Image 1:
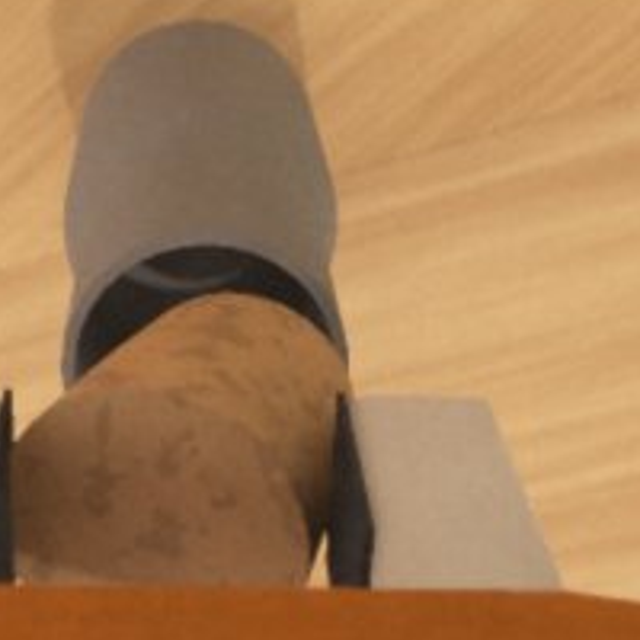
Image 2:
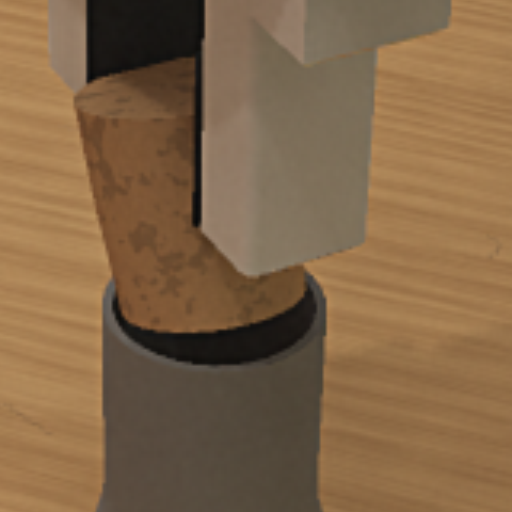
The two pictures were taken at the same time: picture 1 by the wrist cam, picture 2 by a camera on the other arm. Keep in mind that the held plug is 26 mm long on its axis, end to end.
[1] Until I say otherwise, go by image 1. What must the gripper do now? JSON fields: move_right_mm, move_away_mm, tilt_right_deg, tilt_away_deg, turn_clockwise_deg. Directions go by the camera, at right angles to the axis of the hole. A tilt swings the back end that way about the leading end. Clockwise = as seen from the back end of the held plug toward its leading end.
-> {"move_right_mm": -3.1, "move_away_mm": -2.2, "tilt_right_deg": 18, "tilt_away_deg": 2, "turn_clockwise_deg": 0}
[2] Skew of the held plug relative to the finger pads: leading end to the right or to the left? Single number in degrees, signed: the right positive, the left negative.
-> 18
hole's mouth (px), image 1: (204, 370)
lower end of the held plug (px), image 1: (239, 405)
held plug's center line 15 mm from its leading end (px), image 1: (191, 476)
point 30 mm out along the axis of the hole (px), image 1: (209, 528)
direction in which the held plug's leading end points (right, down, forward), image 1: [0.32, -0.48, 0.82]
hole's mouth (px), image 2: (214, 304)
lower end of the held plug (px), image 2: (213, 298)
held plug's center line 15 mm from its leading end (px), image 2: (197, 178)
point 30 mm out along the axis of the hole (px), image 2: (219, 89)
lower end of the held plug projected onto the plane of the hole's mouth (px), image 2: (212, 322)
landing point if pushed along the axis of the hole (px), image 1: (238, 389)
